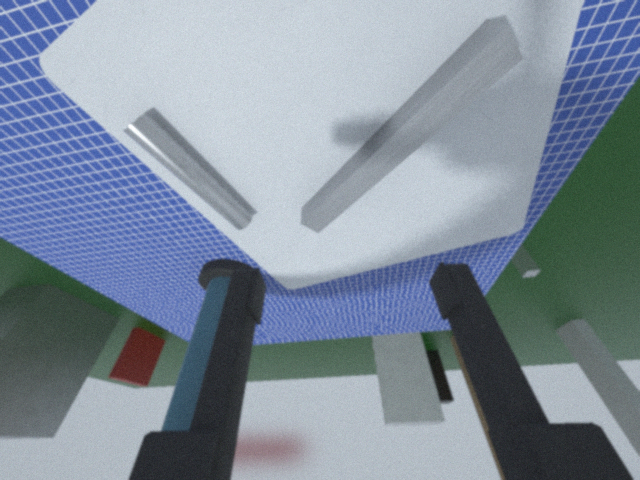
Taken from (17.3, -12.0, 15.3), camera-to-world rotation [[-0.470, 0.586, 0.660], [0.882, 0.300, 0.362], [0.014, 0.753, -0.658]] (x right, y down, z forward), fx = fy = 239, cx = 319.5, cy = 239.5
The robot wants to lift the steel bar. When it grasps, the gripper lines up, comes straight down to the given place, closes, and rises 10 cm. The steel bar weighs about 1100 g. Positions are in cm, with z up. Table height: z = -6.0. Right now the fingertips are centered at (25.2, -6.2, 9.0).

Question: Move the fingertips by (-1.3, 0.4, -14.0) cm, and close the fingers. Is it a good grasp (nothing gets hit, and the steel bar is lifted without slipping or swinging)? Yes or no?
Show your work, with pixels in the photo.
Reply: Open fingertips: (295, 128) and (393, 124)
Their height above the table: 1.0 cm
Way in: a finger hits the steel bar at (399, 128).
Answer: No

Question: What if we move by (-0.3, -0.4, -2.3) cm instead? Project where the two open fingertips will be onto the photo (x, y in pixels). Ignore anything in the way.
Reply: (264, 235) and (419, 230)

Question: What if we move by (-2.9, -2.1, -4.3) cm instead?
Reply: (251, 163) and (419, 157)

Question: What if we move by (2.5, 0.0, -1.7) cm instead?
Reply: (253, 274) and (391, 269)

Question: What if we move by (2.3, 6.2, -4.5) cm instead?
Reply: (340, 260) and (448, 257)
